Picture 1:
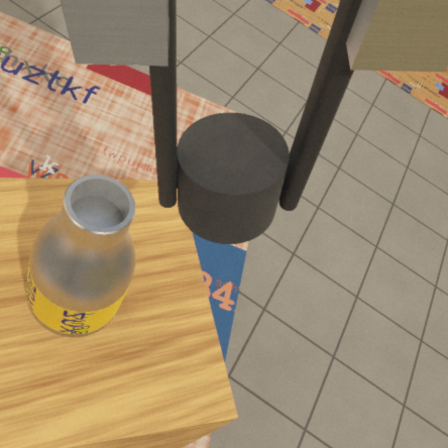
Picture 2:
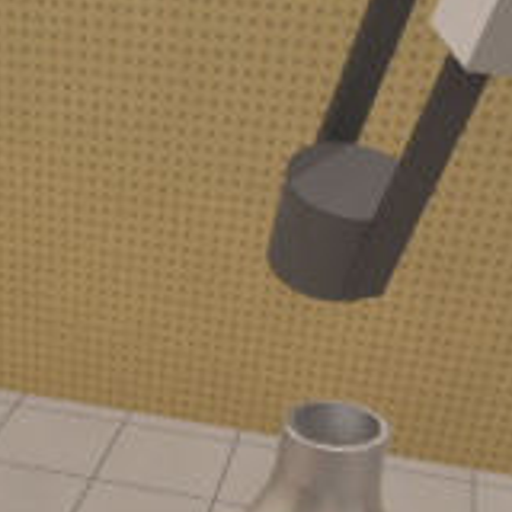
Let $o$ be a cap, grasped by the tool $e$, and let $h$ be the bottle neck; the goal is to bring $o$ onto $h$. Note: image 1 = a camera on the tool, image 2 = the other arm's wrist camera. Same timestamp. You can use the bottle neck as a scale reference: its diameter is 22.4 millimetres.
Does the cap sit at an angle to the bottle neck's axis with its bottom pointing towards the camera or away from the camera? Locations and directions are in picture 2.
Away

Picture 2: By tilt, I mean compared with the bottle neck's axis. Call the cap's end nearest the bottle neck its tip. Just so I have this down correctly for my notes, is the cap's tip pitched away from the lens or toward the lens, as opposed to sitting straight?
Away

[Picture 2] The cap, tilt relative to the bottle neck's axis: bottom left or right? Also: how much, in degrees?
Left, 6.5°

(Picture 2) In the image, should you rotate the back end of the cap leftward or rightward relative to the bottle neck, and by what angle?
Leftward, 6.5°

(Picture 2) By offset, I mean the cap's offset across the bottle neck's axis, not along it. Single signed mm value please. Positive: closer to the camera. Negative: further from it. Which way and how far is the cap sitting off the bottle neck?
-32.8

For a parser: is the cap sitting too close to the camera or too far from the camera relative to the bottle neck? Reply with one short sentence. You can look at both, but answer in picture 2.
It is too far from the camera.
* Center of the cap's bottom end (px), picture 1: [226, 204]
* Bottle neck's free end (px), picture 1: [100, 202]
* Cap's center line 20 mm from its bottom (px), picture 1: [232, 154]
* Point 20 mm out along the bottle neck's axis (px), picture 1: [112, 161]
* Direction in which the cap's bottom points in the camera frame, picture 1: [0.00, 0.55, 0.84]
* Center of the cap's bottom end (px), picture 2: [326, 262]
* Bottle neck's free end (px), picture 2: [336, 423]
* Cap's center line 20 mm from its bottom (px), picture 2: [350, 184]
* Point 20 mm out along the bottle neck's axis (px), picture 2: [353, 333]
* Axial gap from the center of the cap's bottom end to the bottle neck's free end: 21.9 mm
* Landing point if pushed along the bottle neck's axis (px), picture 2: [312, 353]
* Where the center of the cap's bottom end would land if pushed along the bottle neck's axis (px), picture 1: [200, 243]
